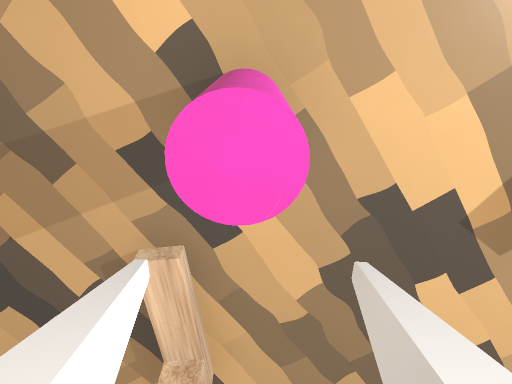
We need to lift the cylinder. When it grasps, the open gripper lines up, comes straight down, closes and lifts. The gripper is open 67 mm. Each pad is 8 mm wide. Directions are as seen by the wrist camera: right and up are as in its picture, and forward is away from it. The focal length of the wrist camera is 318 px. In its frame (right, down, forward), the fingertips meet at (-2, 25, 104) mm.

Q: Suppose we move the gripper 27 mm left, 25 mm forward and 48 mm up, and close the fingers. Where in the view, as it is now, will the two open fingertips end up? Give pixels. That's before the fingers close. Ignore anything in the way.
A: (102, 135) and (268, 137)

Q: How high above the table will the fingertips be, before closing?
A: 72 mm

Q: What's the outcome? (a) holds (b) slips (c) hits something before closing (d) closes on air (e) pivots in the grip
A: c

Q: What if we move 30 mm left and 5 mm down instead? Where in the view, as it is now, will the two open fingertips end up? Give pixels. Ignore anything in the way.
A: (56, 284) and (261, 285)

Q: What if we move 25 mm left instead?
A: (71, 267) and (276, 269)
